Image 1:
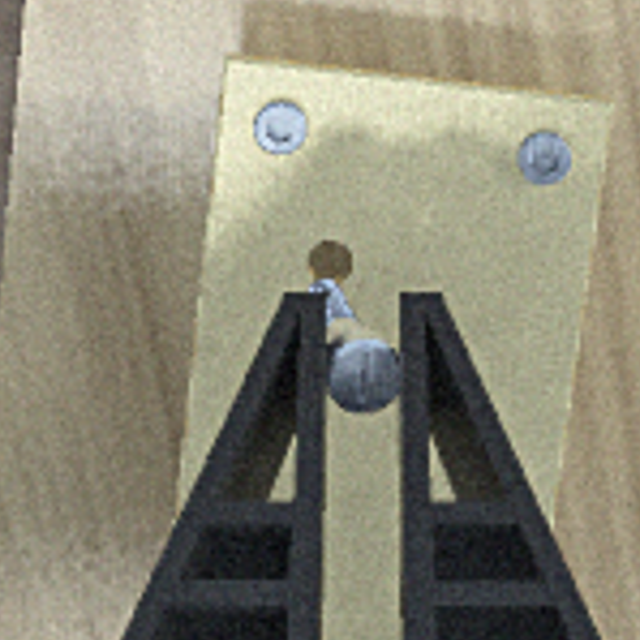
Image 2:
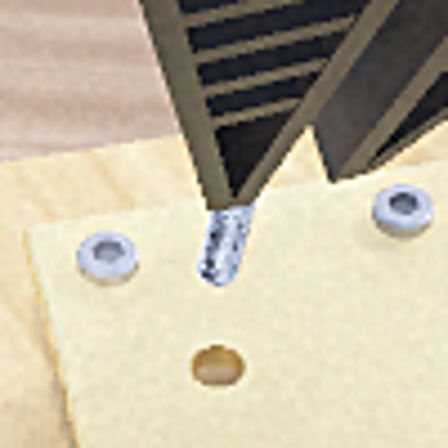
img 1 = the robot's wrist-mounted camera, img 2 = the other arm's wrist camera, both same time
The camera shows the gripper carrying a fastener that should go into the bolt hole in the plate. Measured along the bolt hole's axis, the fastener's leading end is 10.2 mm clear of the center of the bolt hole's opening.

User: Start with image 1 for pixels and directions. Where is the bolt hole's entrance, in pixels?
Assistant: [329, 262]
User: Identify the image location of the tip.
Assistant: [323, 295]
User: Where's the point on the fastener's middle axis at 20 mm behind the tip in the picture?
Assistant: [363, 373]
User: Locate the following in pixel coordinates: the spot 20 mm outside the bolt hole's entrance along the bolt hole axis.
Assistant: [325, 331]
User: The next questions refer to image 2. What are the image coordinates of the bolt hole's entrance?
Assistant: [217, 366]
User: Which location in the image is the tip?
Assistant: [216, 272]
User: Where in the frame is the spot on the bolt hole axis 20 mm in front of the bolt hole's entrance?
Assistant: [225, 172]
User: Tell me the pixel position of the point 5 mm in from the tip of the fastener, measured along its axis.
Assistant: [230, 221]
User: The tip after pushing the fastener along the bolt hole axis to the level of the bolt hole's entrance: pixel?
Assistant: [212, 367]
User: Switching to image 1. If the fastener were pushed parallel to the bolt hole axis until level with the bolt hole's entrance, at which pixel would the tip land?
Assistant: [326, 262]
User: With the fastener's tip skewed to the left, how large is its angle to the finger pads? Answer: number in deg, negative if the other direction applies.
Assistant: 10
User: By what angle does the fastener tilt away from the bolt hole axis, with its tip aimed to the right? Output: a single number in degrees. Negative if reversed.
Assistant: -10
